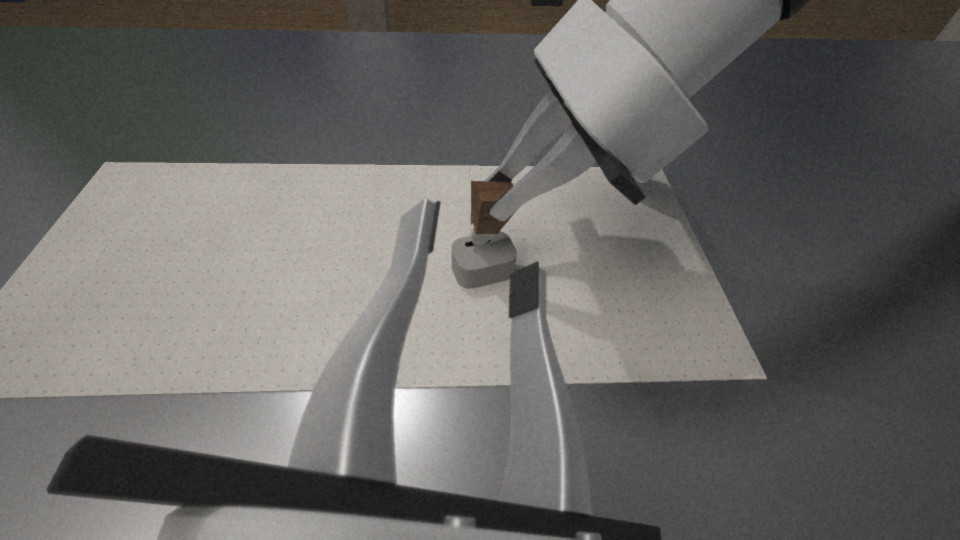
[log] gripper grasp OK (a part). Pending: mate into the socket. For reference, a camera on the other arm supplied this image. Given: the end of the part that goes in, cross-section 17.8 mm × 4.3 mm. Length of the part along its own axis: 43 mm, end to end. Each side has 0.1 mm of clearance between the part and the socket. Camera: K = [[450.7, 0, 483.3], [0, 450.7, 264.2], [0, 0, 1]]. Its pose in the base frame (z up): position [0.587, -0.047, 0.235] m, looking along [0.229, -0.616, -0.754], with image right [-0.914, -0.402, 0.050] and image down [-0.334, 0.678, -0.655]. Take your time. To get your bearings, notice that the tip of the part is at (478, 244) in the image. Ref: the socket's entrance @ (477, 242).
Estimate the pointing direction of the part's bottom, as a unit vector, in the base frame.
[0.16, 0.19, -0.97]
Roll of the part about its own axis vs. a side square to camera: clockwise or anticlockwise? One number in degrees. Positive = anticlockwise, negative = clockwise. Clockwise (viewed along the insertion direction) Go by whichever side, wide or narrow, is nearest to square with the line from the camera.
+32
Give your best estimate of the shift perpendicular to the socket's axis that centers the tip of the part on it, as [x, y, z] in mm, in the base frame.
[1.4, -2.1, 0.0]
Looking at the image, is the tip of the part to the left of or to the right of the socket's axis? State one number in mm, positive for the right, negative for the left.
+1
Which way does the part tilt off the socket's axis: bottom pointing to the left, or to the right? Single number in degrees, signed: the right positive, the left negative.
-13
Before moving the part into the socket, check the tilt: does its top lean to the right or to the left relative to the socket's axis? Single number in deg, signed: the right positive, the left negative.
+13
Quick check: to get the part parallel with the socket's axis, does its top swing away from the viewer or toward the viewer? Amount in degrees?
7 degrees toward
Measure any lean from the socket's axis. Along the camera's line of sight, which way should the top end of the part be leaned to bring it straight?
Toward the camera
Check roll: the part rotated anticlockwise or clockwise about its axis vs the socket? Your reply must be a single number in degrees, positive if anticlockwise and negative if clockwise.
-1
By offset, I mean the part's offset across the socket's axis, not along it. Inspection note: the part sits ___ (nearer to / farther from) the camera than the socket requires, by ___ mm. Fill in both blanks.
Nearer to, 3 mm
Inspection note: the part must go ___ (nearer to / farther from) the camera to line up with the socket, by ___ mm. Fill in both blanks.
Farther from, 3 mm
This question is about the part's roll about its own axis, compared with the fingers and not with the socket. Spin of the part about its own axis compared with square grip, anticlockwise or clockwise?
Anticlockwise
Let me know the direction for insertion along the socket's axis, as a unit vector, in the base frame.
[0.00, 0.00, -1.00]
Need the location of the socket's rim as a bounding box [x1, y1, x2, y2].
[463, 237, 491, 247]
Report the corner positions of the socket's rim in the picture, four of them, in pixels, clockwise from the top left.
(463, 242), (489, 237), (491, 241), (466, 247)
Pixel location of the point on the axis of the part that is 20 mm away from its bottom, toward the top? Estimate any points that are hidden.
(486, 220)
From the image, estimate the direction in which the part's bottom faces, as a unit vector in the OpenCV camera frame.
[-0.27, 0.71, 0.65]
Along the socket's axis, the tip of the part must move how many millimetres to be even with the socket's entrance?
1 mm
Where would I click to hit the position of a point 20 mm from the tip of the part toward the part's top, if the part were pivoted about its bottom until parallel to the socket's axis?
(479, 221)
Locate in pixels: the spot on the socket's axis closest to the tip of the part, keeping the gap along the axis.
(477, 241)
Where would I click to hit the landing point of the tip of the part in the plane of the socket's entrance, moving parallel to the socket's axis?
(478, 245)
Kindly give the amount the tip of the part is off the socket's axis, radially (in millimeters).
3
